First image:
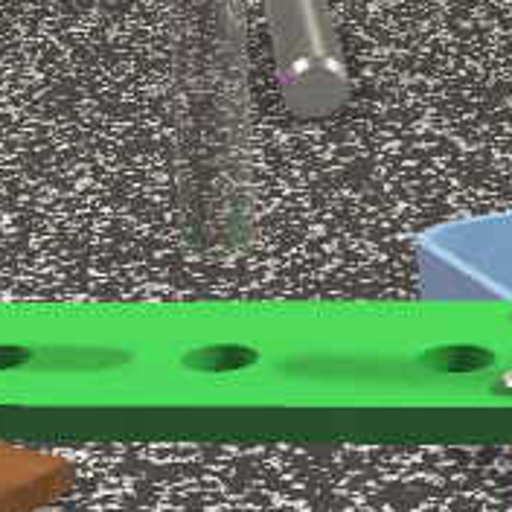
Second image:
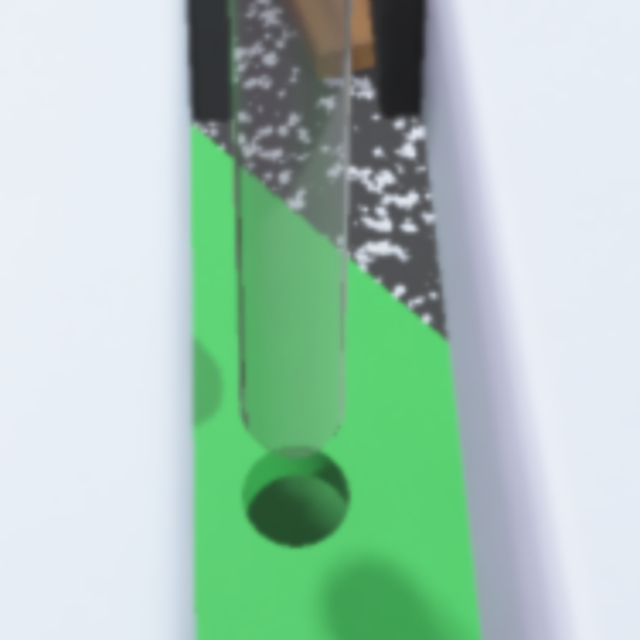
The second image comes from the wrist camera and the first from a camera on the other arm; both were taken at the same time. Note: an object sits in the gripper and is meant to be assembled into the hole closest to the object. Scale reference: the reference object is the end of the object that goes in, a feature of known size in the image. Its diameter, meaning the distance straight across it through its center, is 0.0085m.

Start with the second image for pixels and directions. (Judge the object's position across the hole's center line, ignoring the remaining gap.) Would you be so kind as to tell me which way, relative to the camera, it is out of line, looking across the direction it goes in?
Toward the camera
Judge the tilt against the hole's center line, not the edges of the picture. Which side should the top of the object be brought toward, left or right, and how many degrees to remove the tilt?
Left, 2°
